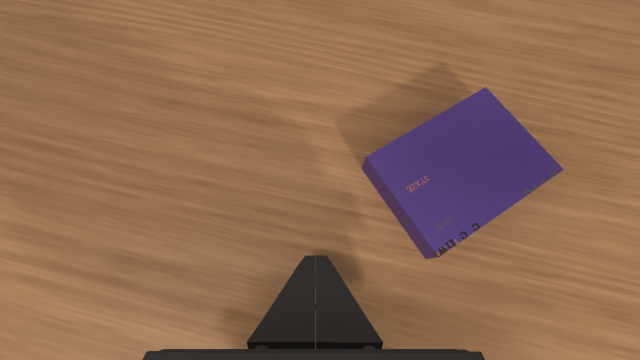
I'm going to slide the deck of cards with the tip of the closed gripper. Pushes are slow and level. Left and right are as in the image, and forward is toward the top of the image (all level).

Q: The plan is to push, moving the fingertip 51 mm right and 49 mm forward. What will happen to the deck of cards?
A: It slides, and turns clockwise by about 5° (seen from above).
